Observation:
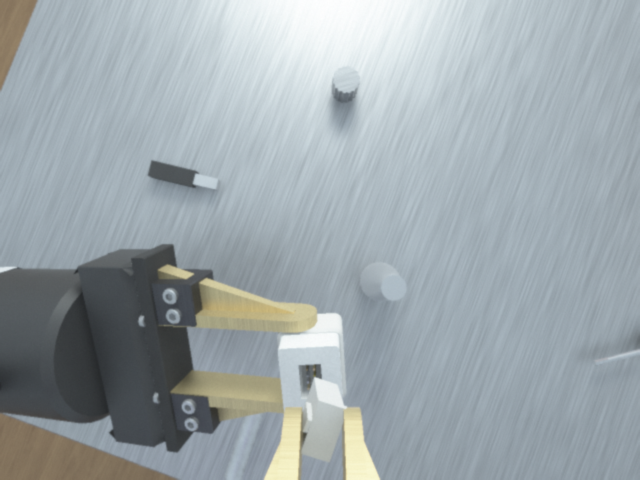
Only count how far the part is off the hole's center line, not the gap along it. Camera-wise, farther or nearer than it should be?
Nearer
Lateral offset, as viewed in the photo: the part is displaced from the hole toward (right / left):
Right
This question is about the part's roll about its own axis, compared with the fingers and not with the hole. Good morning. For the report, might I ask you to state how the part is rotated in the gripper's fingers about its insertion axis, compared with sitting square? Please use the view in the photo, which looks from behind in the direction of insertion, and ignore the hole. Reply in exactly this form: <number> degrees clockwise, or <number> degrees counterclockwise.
18.7 degrees clockwise
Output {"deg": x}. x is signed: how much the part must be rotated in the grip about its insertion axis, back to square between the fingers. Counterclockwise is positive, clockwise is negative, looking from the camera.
{"deg": 18.7}
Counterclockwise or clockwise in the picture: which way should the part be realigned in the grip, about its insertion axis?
counterclockwise
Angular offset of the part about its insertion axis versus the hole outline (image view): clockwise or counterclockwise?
clockwise
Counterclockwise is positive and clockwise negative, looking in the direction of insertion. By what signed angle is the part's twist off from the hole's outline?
-23.6°
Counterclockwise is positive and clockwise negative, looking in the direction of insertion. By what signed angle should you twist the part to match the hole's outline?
+23.6°
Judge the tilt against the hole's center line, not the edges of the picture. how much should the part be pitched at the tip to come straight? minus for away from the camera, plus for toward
+14.2°
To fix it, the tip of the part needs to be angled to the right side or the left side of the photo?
It needs to be angled to the right side.
